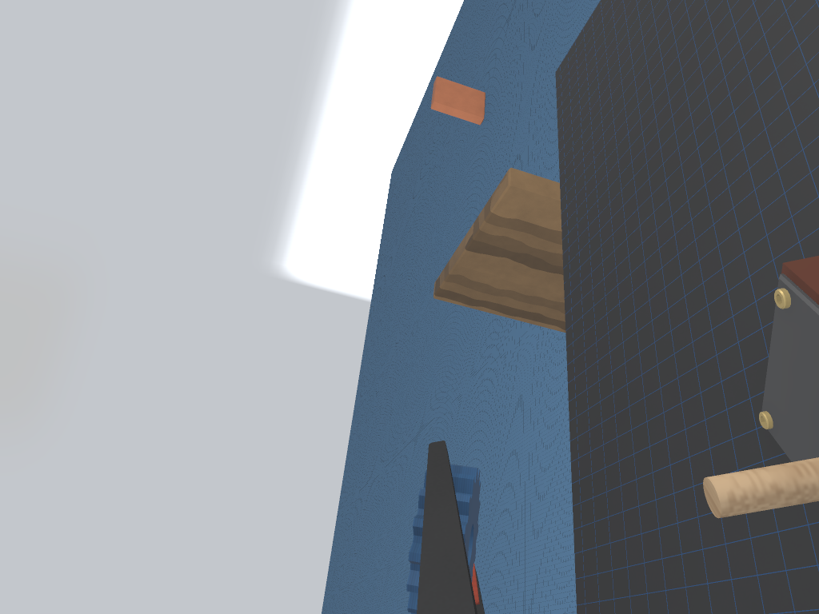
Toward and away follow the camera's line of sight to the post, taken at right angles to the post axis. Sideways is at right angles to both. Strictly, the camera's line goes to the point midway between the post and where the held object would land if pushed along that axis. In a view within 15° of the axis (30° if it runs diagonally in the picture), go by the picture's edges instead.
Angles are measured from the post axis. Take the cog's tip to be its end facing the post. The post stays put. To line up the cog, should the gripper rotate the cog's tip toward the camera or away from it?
Rotate the tip 2° away from the camera.
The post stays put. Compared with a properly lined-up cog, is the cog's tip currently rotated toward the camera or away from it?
The tip is rotated 2° toward the camera.
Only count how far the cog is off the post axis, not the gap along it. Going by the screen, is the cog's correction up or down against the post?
The correction is up on the screen.
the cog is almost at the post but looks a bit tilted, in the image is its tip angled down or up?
its tip is angled down.
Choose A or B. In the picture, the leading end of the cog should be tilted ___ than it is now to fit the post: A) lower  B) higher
B
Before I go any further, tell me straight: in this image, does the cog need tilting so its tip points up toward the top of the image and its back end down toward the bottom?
Yes
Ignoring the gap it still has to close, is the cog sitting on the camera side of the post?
Yes
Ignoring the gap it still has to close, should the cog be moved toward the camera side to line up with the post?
No
